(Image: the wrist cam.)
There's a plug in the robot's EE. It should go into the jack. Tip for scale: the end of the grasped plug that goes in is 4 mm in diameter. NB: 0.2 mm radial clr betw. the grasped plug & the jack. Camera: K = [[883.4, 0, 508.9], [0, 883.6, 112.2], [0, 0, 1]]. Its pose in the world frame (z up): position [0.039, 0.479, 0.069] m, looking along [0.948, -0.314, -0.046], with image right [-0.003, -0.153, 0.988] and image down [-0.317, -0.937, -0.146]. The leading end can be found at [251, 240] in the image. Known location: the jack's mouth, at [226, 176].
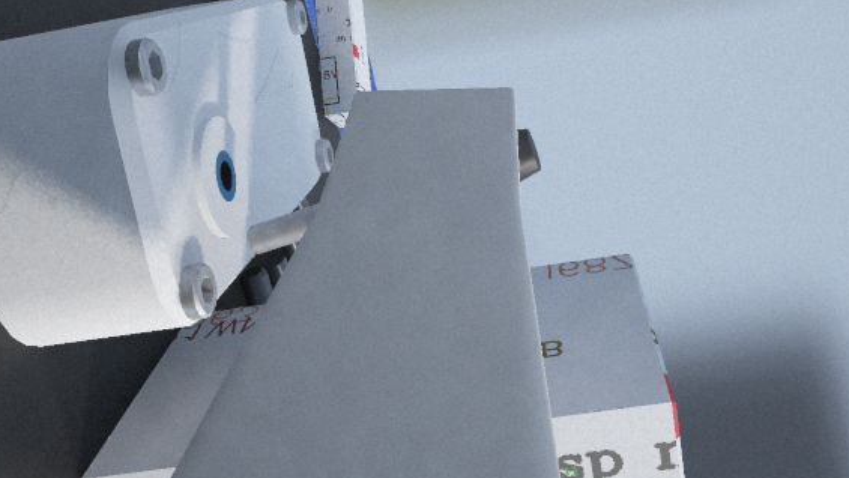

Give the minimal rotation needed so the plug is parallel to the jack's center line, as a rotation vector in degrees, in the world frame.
[11, 1, 0]
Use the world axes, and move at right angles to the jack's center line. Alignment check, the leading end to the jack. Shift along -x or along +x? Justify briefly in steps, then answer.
Move toward the bottom of the picture ≈ -9.4 mm, along [-0.37, -0.93, 0.00]
Move to the far side ≈ 3.4 mm, along [0.93, -0.37, 0.00]
x: -9.4 × -0.37 + 3.4 × 0.93 = 6.6 mm
Answer: +x
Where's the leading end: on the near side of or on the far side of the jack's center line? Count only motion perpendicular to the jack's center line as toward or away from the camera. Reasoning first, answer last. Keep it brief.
Leading end at [251, 240], jack at [226, 176]
Gap along the axis ≈ 3.7 mm
Pushed straight in, it lands at [225, 244]
Its miss has a component of 9.2 px to the near side
Scale that way ≈ 2.73 px/mm
Offset = 9.2 / 2.73 = 3.4 mm
Answer: near side
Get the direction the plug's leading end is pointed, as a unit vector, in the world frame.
[0.02, -0.19, -0.98]
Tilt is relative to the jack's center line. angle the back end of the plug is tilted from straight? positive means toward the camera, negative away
+5°
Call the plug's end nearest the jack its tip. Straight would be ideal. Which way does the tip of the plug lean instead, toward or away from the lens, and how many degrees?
Away from the lens, 5°
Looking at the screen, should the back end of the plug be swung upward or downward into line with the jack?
downward
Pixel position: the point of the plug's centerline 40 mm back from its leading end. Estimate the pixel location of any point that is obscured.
[529, 151]
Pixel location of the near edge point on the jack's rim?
[220, 176]
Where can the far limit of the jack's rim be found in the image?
[231, 175]
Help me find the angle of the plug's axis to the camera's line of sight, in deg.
65°
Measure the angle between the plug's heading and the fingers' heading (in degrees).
92°
